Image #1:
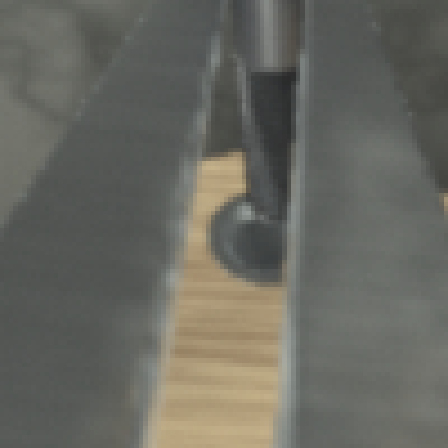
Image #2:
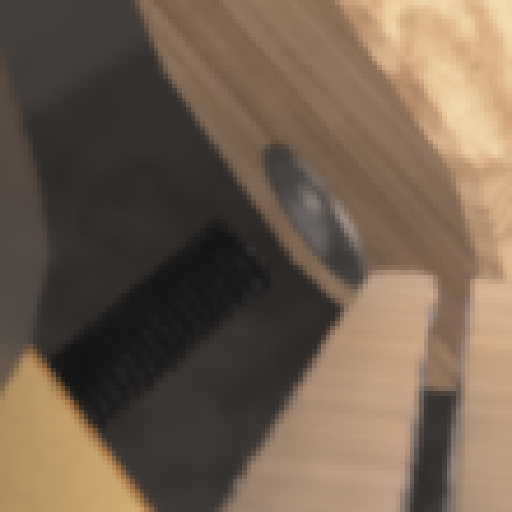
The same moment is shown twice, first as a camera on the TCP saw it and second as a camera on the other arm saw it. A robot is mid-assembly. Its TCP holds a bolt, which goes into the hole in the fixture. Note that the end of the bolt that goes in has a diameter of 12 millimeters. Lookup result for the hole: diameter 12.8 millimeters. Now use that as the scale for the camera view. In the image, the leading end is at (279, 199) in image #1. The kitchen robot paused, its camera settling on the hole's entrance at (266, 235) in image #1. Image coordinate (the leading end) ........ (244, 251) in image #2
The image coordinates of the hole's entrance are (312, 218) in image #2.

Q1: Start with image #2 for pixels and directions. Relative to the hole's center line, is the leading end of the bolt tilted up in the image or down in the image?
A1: up
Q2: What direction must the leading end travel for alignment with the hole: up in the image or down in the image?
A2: down
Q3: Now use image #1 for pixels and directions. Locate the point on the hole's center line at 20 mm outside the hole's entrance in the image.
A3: (275, 161)
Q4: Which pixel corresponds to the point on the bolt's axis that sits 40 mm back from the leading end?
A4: (270, 36)
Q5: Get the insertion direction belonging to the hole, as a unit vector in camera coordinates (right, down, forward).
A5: [-0.06, 0.80, 0.59]
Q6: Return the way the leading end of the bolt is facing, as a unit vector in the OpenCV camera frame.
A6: [0.06, 0.78, 0.62]
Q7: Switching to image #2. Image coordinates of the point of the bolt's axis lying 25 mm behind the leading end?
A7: (97, 374)
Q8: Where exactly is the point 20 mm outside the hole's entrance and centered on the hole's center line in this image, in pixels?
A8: (187, 303)
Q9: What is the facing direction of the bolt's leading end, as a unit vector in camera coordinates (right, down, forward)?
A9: [0.71, -0.62, 0.33]
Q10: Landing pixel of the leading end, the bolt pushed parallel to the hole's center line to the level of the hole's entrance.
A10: (304, 210)
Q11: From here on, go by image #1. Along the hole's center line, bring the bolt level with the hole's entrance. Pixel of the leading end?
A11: (274, 234)
